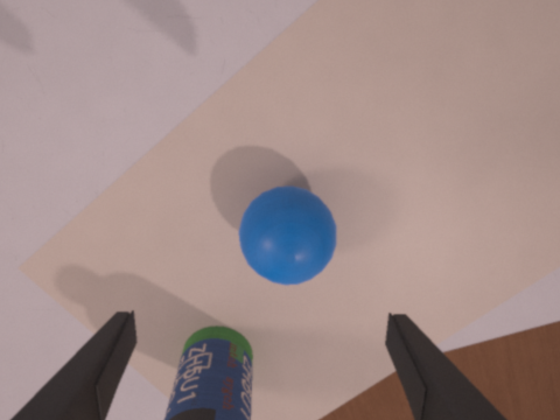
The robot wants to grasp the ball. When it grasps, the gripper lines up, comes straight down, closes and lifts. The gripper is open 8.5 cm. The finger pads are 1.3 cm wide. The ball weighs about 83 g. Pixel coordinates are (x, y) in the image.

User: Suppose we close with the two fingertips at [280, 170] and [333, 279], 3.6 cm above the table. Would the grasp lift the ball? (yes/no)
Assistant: yes
